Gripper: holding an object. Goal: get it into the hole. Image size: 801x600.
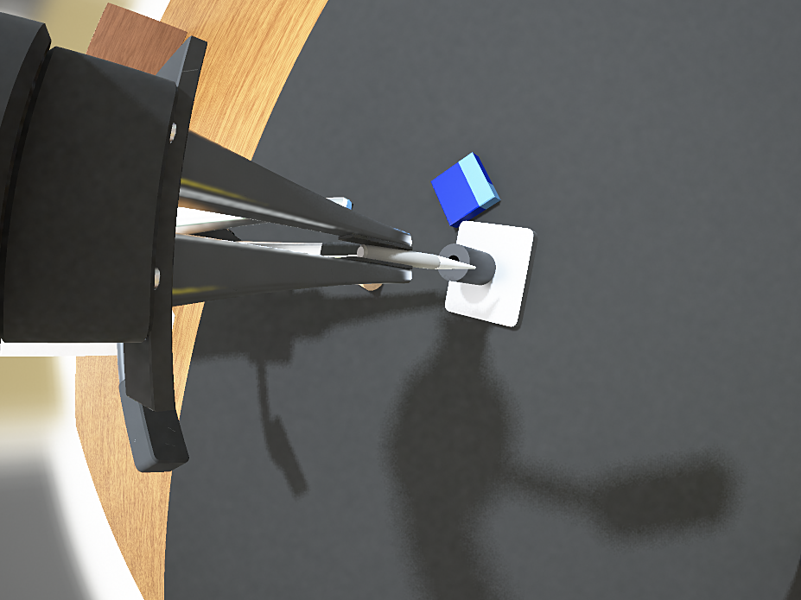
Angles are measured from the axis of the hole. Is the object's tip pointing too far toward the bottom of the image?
No

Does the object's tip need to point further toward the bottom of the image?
Yes

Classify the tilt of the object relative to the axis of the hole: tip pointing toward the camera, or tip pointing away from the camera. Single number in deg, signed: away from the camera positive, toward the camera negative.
-10

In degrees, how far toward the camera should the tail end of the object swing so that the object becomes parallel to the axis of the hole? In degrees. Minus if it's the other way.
+10

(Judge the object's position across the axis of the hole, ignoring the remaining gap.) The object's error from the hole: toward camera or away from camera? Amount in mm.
Toward camera, 17.2 mm.

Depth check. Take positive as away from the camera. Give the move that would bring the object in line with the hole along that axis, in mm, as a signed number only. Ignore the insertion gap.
+17.2

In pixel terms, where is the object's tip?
(474,267)

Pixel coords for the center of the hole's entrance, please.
(453,262)

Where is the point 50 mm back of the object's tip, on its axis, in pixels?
(398,257)

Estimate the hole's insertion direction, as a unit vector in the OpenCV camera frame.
[0.54, 0.04, 0.84]

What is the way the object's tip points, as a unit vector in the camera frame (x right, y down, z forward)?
[0.68, 0.03, 0.73]

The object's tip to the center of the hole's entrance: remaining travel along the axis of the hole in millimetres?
6.8 mm

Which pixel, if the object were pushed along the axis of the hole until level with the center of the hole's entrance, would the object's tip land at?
(481,269)

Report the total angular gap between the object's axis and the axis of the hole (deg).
11°
